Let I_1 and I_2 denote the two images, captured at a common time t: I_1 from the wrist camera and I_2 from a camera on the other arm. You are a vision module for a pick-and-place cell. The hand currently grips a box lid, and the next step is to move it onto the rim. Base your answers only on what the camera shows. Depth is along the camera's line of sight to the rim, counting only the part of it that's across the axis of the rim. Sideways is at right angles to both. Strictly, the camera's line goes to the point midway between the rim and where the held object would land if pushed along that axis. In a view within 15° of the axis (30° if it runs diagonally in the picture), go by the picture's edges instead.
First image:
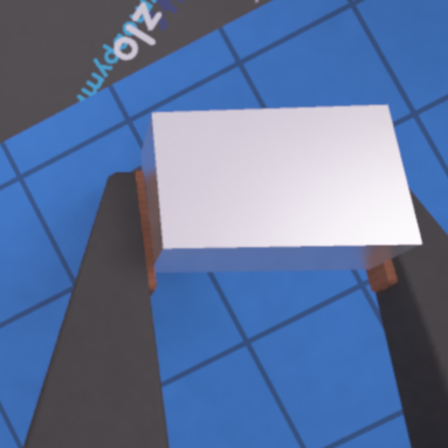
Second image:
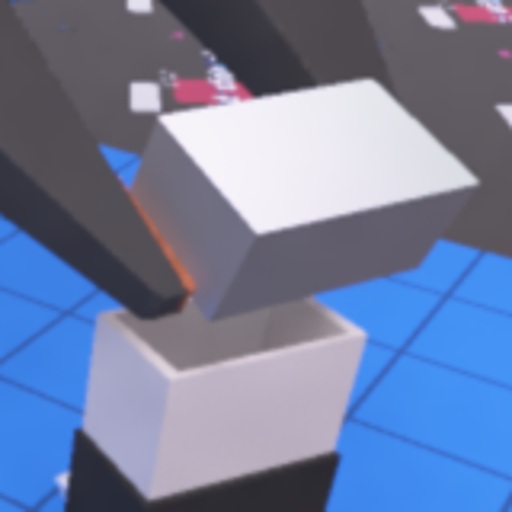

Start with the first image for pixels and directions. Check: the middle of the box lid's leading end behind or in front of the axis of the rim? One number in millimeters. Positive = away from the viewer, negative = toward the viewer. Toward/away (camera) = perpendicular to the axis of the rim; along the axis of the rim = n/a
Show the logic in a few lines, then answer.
The first image: leading end at [249, 209], rim at [258, 201]
The second image: leading end at [269, 240], rim at [230, 323]
Let g be the gap along the axis, d the offset away from the first image's camera, and s the offset downward in the first image
s ≈ 1.4 mm
In the first image it looks -1.7 mm out along the axis: 0.3 g + 0.95 d - 0.02 s = -1.7
In the second image it looks 12.6 mm out along the axis: 0.88 g - 0.34 d + 0.34 s = 12.6
Solving: g = 11.7 mm, d = -5.4 mm
Final answer: -5.4
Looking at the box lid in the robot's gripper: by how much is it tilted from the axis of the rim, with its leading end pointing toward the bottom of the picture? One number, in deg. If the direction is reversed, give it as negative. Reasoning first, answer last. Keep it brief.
Leading end at [249, 209]
10 mm back along its center line: [266, 189]
If it were straight, that would be at [268, 208]
The difference has a component of 19.8 px toward the top of the picture
At about 6.16 px/mm, that's 19.8 / 6.16 = 3.2 mm
Its tail end leans asin(3.2 / 10) = 19° that way, so its leading end points toward the bottom of the picture
Final answer: 19
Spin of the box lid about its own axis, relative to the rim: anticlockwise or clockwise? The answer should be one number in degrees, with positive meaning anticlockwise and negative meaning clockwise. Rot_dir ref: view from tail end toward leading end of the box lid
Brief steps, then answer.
Across its leading end, its midline runs from [144, 211] to [355, 206]
Matched to the rim, that would run from [144, 206] to [356, 212]
So it's rolled about 3° anticlockwise
Final answer: 3
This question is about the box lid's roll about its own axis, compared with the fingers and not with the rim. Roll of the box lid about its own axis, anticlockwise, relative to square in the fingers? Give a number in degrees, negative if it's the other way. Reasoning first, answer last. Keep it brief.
Across its leading end, its midline runs from [144, 211] to [355, 206]
Square in the fingers, that would run from [145, 213] to [355, 205]
So it's rolled about 1° clockwise
Final answer: -1
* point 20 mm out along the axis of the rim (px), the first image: [298, 199]
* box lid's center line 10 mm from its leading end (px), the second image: [299, 186]
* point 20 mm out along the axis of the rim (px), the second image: [256, 196]
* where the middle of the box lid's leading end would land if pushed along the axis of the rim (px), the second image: [253, 311]
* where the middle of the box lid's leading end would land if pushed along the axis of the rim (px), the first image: [230, 209]
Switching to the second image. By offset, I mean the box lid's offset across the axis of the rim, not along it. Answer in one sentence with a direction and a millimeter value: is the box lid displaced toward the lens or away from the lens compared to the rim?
It is displaced 4.9 mm away from the lens.
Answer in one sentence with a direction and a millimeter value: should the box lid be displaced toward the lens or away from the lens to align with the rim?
It should be displaced 4.9 mm toward the lens.
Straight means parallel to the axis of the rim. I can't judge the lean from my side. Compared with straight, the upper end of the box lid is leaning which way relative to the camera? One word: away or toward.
toward
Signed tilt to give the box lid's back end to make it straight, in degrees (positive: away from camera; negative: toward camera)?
+13°
